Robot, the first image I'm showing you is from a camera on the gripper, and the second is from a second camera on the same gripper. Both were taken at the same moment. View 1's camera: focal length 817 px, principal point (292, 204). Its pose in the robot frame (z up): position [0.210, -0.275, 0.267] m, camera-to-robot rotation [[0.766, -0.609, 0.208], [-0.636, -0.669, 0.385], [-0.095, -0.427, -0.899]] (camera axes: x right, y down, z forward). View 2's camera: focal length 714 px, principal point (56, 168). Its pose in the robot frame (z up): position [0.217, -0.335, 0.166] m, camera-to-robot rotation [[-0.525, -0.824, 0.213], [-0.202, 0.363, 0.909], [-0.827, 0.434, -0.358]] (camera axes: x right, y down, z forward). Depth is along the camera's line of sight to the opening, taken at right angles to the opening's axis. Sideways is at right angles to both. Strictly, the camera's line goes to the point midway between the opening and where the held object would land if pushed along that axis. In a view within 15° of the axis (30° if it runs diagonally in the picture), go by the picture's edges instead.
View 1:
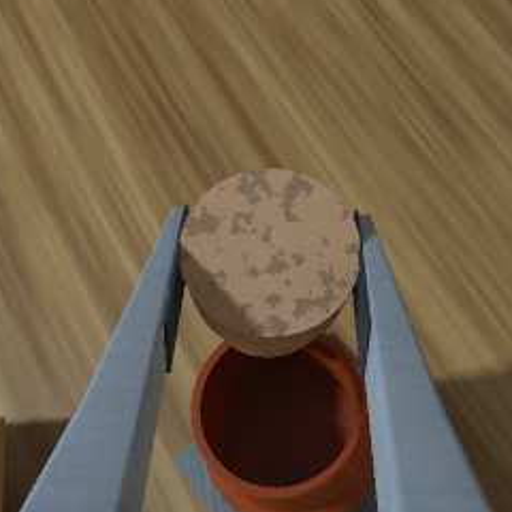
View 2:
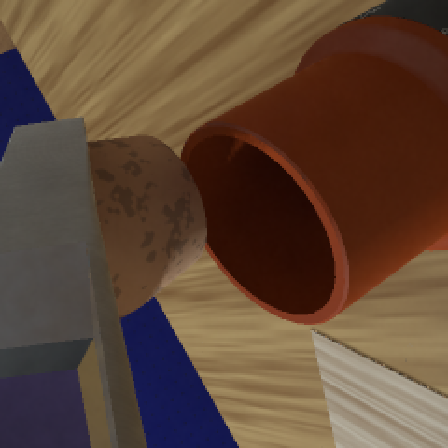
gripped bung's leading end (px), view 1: (268, 298)
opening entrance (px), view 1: (277, 405)
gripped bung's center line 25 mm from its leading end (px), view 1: (270, 252)
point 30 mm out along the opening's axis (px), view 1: (256, 367)
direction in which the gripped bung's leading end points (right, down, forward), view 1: [-0.04, 0.43, 0.90]
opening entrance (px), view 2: (252, 226)
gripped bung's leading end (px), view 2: (160, 201)
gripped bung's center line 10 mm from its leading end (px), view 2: (115, 220)
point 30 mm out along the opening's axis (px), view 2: (97, 325)
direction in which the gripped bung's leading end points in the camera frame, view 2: [0.86, -0.31, 0.41]
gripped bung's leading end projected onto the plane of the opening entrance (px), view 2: (168, 196)
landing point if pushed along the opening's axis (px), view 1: (269, 300)
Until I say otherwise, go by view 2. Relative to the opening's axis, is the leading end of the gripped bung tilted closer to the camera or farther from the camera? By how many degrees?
farther, 4°
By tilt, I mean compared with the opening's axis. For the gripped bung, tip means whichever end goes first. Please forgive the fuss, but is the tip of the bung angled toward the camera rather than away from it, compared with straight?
No
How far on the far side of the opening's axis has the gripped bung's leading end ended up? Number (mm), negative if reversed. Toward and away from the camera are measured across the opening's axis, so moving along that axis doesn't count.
18.5
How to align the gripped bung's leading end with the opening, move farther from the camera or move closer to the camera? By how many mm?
closer, 18.5 mm
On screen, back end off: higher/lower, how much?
Higher, 6°
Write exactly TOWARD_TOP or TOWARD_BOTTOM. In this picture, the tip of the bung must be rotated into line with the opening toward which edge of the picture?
TOWARD_TOP
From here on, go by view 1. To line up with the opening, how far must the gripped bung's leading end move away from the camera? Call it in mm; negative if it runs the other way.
-20.6
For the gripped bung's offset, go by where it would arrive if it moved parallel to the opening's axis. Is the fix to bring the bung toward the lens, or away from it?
Toward the lens, 20.6 mm.
